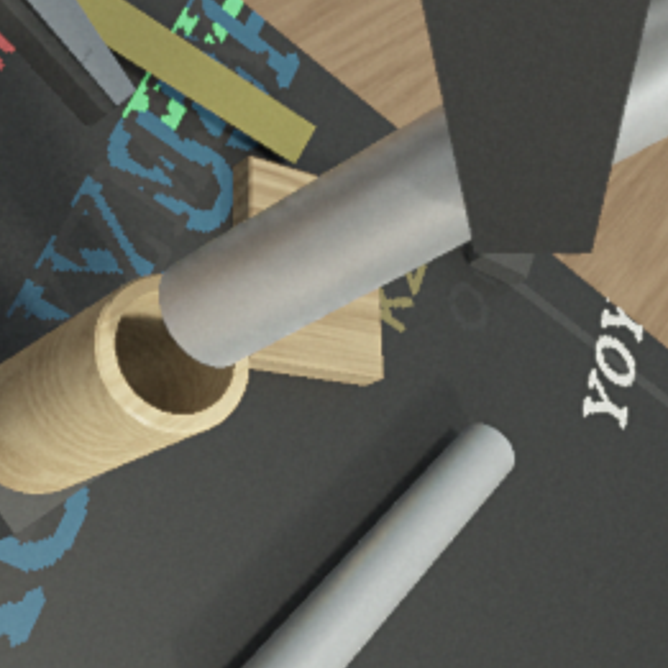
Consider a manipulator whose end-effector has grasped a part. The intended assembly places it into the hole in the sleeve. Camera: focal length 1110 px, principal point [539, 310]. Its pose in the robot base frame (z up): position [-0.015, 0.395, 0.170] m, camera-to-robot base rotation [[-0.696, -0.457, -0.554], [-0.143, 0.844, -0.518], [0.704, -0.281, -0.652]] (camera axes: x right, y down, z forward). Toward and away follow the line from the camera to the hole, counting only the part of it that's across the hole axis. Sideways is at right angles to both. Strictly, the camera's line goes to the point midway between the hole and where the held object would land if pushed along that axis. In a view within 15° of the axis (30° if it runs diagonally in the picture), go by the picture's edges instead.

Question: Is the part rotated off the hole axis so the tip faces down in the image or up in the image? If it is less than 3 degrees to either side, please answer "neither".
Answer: neither
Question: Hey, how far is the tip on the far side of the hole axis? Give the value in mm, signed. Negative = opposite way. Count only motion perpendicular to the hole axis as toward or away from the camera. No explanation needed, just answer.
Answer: -1.1
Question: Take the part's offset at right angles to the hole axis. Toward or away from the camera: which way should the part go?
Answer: Away from the camera
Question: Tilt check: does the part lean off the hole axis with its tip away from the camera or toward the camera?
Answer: toward
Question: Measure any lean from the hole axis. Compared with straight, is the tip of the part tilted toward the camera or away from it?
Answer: The tip is tilted 16° toward the camera.
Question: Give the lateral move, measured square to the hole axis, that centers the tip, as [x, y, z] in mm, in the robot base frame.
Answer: [-2.5, 0.5, 0.0]
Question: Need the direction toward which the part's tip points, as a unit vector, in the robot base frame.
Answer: [0.16, 0.23, -0.96]
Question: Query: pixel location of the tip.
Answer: [205, 313]
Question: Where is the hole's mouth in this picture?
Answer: [177, 351]
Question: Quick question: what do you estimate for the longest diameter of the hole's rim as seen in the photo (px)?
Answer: 131 px
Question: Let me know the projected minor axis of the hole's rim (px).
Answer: 114 px
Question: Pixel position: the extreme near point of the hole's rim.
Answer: [124, 380]
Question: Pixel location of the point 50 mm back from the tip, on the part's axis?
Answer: [589, 98]
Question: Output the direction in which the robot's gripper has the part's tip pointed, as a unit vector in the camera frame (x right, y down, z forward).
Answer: [-0.82, 0.39, 0.42]
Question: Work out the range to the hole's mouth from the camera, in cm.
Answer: 13.6 cm
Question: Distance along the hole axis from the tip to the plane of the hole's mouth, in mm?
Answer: 10.4 mm
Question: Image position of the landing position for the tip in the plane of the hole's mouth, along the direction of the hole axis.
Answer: [159, 338]
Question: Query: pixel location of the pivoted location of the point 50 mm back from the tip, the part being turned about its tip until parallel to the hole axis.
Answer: [523, 137]
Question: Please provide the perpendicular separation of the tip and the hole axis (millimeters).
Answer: 2.5 mm
